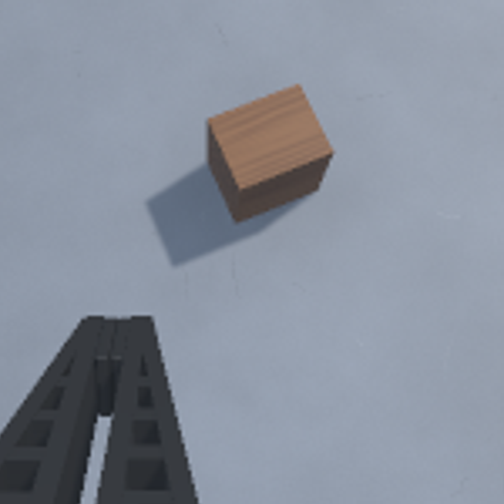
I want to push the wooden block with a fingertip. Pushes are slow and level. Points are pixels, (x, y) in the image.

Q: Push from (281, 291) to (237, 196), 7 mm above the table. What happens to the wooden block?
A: It slides, and turns clockwise by about 25° (seen from above).
